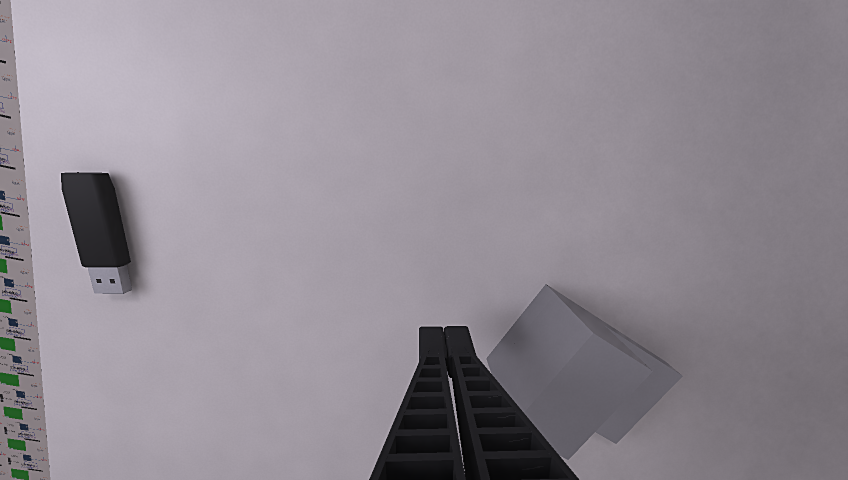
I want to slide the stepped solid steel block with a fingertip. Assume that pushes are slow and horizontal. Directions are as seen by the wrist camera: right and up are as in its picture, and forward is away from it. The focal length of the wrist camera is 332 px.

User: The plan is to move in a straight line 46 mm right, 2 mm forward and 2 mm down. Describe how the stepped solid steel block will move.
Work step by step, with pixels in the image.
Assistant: The push goes from (443, 336) to (564, 339).
In the image, it goes mostly right.
The center of mass is at (572, 369). Projected to the push's height, it's at (581, 382).
The push's line passes above the center of mass.
Pushing right, above the center of mass, turns it clockwise.
Answer: It slides, and turns clockwise by about 20° (seen from above).

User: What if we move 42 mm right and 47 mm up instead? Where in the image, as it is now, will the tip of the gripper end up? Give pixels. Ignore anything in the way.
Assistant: (554, 212)

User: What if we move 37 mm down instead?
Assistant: (443, 434)

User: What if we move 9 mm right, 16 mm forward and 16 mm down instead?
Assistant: (461, 362)

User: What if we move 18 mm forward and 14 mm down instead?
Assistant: (440, 356)
